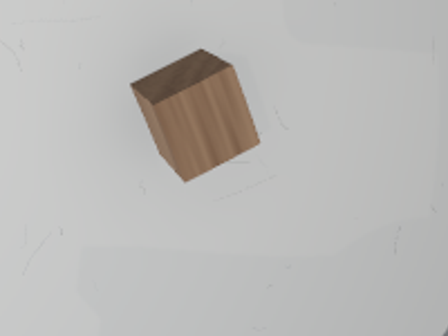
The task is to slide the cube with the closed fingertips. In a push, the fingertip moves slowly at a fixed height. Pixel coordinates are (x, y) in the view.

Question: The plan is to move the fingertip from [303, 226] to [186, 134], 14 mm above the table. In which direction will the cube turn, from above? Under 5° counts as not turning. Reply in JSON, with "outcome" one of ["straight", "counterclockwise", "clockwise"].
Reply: {"outcome": "clockwise"}
